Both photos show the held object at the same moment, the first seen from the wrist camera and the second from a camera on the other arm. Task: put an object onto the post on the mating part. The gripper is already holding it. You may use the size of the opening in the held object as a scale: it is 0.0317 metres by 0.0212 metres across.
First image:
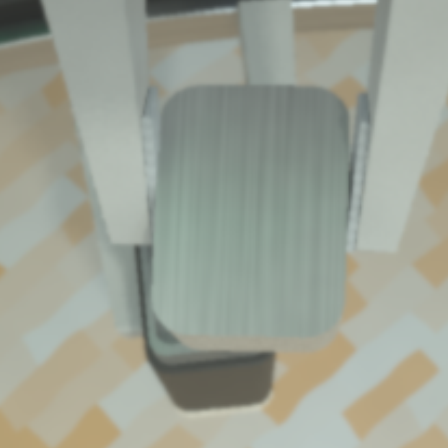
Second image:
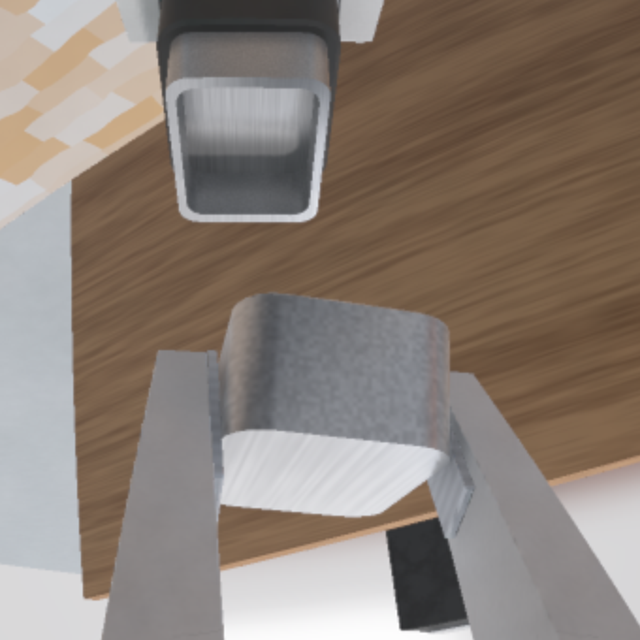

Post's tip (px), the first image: [201, 265]
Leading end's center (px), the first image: [257, 234]
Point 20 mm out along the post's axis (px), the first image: [194, 230]
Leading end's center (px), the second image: [318, 362]
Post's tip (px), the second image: [247, 156]
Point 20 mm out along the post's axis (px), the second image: [246, 279]
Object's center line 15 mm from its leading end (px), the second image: [313, 478]
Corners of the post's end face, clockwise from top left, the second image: [163, 78], [332, 79], [315, 222], [180, 222]
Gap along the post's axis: 29 mm
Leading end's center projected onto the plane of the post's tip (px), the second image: [312, 178]
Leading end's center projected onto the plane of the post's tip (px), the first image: [256, 285]
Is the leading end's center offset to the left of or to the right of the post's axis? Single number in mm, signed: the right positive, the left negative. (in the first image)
9
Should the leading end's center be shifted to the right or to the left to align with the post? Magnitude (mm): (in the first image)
Left, 9 mm
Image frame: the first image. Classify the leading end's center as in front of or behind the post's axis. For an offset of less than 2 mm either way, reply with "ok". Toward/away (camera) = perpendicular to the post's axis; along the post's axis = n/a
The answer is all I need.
In front
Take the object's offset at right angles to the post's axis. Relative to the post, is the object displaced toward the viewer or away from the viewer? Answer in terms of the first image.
Toward the viewer
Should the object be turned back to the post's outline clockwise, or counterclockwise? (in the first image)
counterclockwise
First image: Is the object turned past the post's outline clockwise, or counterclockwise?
clockwise
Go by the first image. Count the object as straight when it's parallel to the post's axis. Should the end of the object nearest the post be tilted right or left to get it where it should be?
left
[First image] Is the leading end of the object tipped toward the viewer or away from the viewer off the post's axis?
Away
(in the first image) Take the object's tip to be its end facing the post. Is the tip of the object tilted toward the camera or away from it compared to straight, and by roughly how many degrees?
Away from the camera, 3.3°
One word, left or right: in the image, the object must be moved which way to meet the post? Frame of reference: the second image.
left
